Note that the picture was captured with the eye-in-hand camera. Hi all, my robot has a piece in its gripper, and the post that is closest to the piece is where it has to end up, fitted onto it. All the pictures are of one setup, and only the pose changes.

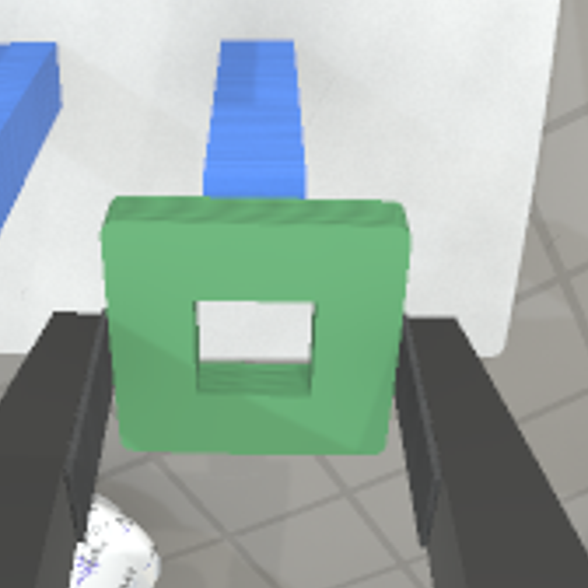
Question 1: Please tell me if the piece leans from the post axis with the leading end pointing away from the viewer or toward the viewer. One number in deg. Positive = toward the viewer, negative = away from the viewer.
-1
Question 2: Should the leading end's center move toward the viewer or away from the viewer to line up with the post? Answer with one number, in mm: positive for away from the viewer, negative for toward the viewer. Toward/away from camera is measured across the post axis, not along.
-13.2
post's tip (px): [254, 221]
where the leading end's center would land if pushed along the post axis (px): [255, 305]

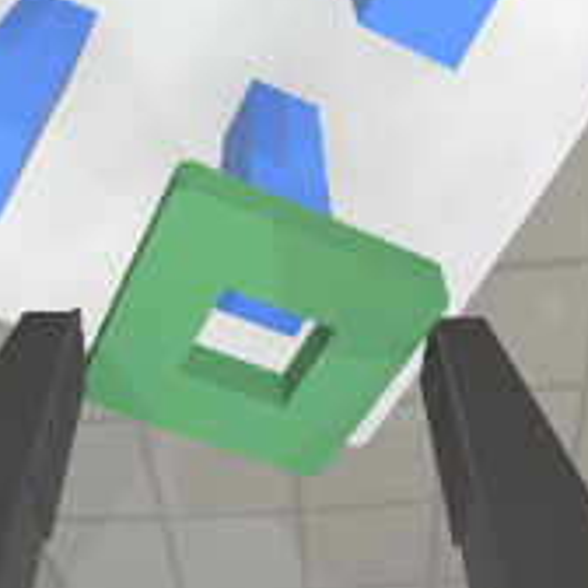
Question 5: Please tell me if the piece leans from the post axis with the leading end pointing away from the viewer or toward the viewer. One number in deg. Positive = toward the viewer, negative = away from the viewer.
2
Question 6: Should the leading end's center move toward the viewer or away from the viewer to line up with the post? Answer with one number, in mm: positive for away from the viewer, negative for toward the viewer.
-4.3
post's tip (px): [272, 286]
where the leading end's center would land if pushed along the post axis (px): [256, 313]

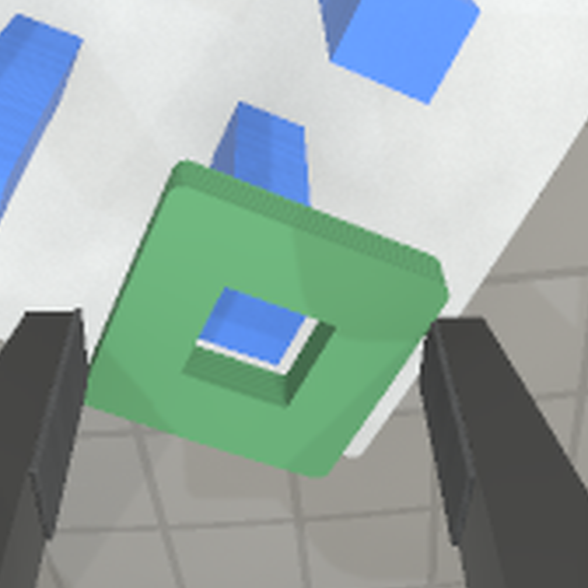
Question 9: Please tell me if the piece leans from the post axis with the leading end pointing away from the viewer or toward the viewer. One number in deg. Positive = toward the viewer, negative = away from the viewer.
0
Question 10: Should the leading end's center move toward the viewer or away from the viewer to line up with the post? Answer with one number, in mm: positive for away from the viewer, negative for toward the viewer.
0.0
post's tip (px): [253, 317]
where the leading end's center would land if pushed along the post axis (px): [257, 317]

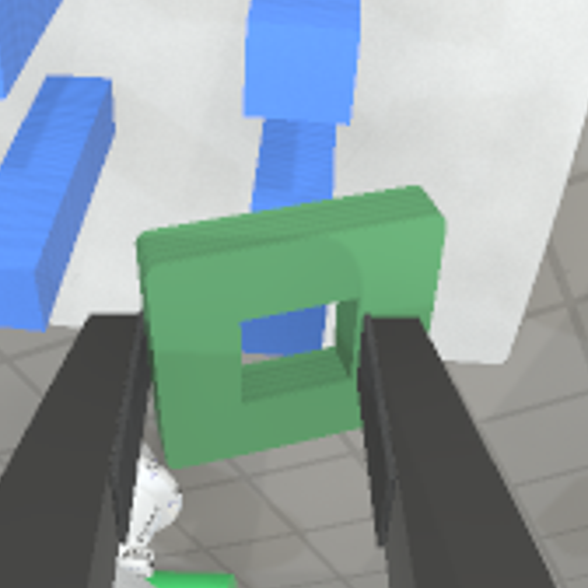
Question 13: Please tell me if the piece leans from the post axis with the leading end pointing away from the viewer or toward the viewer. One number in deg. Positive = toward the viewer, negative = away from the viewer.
-5
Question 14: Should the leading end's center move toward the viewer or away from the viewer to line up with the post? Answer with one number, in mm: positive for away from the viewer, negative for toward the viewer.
10.2
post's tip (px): [280, 326]
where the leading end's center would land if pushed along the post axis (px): [286, 277]

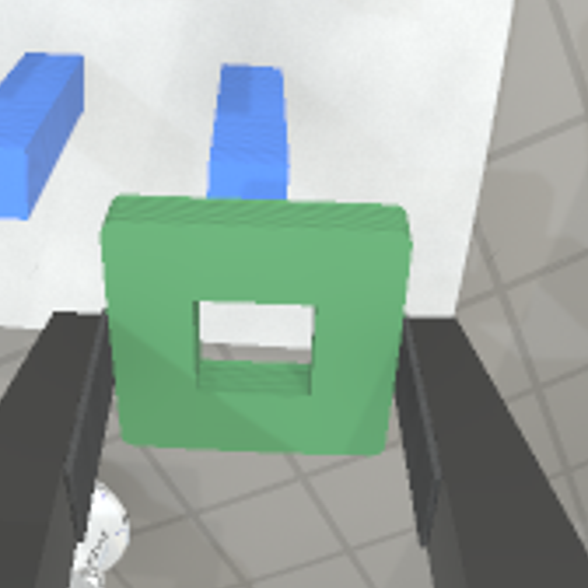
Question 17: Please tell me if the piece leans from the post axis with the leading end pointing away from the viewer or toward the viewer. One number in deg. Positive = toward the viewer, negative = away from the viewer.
5
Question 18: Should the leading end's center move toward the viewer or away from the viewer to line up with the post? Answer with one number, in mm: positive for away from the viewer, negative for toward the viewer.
-2.2
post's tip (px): [246, 200]
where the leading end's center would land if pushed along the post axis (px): [256, 212]

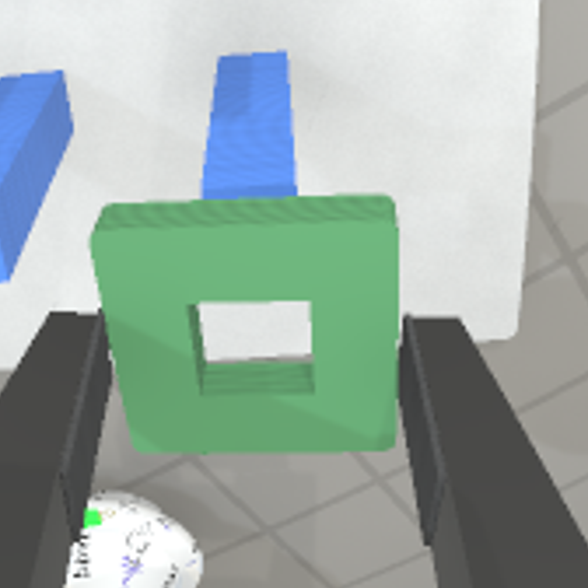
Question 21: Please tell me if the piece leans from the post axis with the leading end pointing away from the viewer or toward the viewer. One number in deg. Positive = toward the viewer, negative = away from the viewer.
0
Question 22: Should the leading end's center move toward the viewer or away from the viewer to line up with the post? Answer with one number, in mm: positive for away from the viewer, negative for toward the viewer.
-8.1
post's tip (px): [252, 227]
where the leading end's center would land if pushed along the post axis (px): [256, 277]

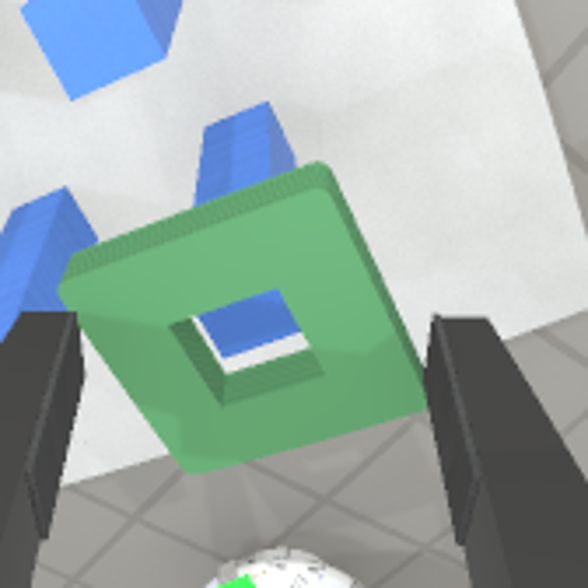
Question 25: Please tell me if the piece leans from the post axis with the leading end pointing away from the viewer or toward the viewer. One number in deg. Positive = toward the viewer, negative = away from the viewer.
2
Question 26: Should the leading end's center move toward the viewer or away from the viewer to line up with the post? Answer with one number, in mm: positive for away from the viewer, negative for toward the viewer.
0.5
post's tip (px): [245, 310]
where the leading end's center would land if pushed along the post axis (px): [251, 307]

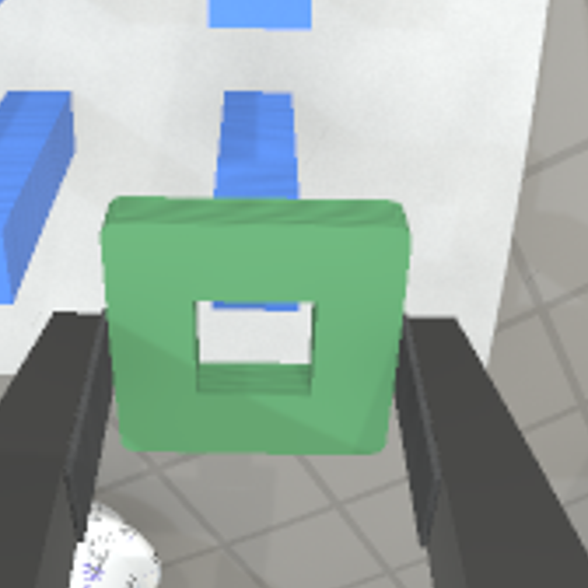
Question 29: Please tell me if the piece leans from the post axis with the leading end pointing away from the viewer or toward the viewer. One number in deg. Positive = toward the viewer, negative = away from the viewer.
0
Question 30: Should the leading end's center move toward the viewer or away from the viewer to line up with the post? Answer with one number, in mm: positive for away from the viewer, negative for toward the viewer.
0.0
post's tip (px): [255, 273]
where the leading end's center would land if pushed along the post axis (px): [255, 273]
